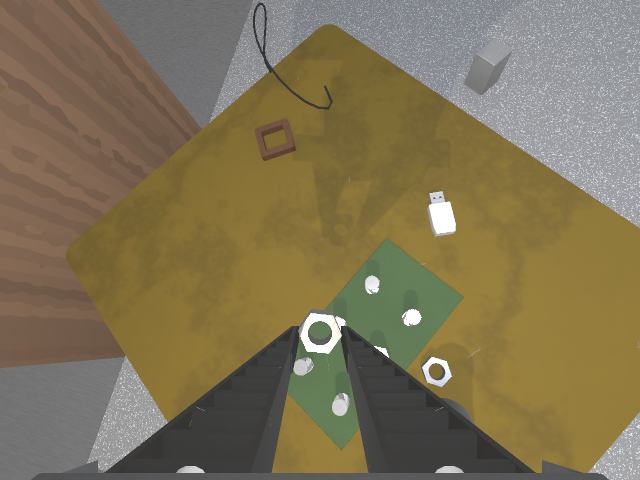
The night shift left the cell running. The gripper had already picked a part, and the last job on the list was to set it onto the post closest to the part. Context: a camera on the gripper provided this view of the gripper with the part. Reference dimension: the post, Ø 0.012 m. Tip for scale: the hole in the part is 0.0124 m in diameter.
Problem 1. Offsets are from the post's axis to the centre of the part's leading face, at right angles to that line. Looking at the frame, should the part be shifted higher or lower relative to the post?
Higher
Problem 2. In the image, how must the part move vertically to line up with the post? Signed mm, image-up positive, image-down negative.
+4.3 mm
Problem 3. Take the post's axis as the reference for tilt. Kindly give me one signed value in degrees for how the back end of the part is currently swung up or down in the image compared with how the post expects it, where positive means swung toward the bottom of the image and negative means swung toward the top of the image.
+16.7°
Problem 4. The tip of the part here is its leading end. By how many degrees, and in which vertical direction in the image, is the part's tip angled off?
16.7° up
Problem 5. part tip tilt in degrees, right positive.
-8.3
